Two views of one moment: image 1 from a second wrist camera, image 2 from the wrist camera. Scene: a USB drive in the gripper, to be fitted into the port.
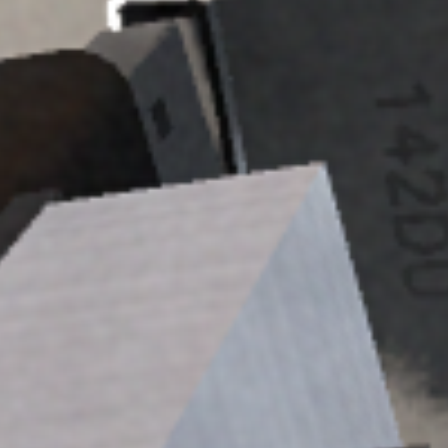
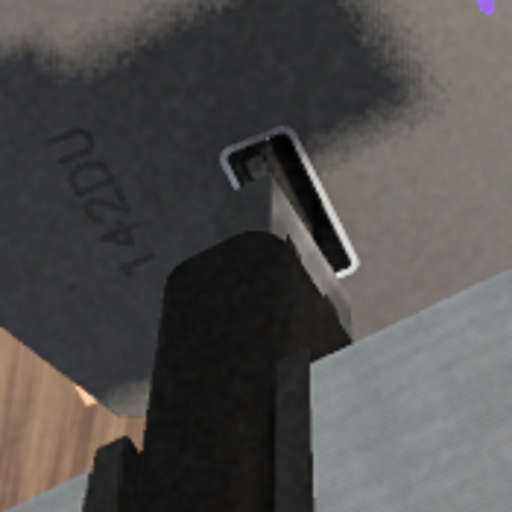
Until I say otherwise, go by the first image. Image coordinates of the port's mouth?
x=180, y=104
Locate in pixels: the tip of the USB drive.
x=168, y=127
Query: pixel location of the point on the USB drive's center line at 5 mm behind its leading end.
x=137, y=167
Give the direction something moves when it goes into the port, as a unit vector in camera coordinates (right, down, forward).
[0.07, -0.33, 0.94]
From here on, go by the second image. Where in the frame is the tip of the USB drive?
x=284, y=248
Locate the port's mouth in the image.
x=290, y=211
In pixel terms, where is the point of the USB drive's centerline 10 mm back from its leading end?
x=284, y=334
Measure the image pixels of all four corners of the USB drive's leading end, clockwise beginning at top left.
x=215, y=198, x=270, y=170, x=351, y=297, x=297, y=323
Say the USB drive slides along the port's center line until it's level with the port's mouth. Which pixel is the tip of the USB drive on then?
x=284, y=218
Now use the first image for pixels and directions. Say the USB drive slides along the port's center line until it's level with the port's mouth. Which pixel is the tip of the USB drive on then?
x=191, y=97
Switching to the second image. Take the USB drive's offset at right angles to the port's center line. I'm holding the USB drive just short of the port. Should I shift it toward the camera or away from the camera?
I should shift it toward the camera.
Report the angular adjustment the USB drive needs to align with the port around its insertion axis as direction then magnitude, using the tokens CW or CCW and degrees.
CW 5
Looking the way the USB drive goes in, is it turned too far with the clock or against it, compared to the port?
Against it
